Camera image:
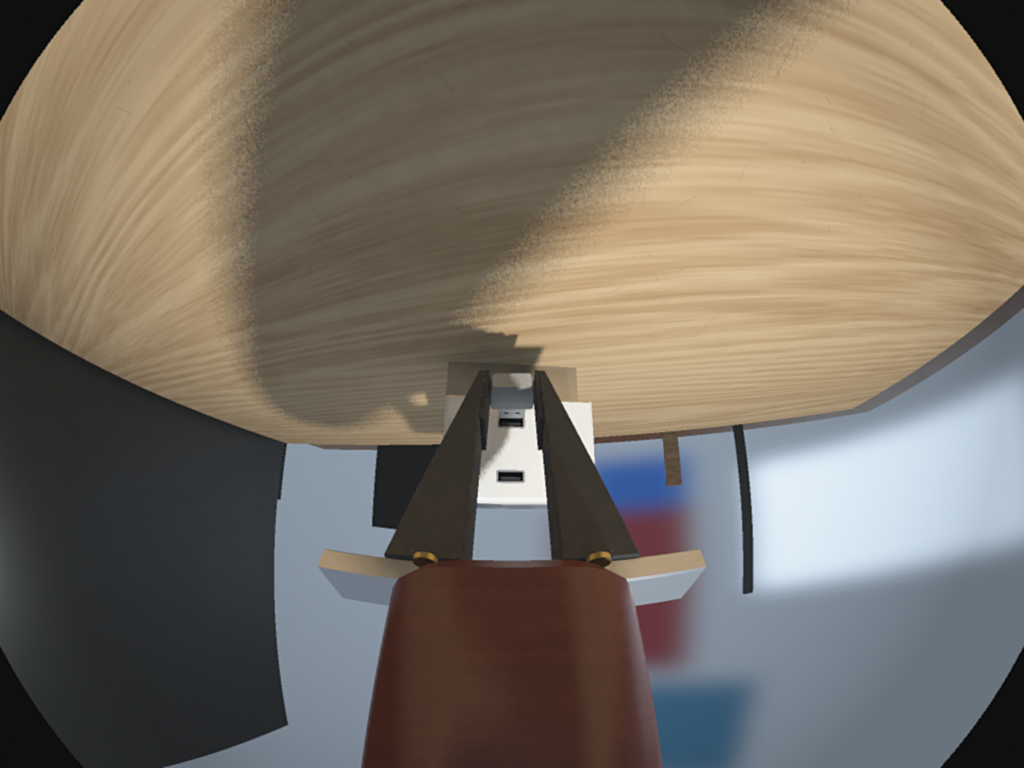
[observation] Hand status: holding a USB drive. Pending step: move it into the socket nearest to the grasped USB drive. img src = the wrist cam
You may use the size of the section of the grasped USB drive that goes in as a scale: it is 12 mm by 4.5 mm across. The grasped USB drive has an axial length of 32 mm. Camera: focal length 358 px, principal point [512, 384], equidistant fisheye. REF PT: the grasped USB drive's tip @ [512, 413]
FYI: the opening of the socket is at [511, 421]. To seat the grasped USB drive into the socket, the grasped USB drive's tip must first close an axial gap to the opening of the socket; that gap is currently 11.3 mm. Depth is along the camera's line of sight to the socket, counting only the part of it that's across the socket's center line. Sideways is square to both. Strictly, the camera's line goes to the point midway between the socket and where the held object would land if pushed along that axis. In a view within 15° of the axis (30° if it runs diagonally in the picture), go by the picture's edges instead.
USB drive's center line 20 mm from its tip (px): [512, 394]
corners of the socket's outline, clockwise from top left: [498, 416], [523, 417], [523, 427], [498, 426]
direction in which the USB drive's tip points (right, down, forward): [0.00, 0.48, 0.88]
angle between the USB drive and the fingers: 61°
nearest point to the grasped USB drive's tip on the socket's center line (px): [513, 415]
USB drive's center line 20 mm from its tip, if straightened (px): [517, 400]
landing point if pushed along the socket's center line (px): [509, 419]

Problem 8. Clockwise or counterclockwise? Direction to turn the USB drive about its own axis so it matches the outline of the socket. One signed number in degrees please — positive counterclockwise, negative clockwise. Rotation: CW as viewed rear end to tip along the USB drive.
0

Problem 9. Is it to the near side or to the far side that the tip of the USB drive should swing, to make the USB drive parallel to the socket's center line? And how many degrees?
5° to the far side

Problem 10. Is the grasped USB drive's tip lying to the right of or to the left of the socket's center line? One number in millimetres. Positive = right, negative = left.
-1.1

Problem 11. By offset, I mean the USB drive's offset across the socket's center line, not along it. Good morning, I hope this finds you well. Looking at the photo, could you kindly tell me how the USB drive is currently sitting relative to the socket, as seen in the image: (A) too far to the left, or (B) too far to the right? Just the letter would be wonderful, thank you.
A

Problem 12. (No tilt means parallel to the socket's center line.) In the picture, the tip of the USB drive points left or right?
right

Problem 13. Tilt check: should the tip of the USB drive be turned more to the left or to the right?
left
